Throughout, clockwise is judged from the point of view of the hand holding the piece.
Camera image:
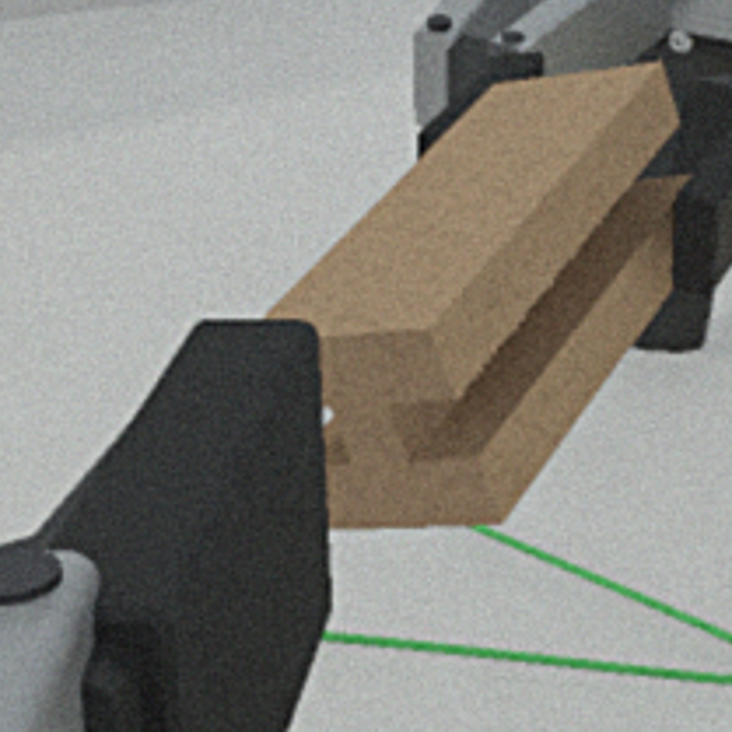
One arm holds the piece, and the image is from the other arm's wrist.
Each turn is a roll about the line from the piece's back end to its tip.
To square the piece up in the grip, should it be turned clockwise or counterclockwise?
Counterclockwise
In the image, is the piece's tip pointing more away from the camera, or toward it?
Toward
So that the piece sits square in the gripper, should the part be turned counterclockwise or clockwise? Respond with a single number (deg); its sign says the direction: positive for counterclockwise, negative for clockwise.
20
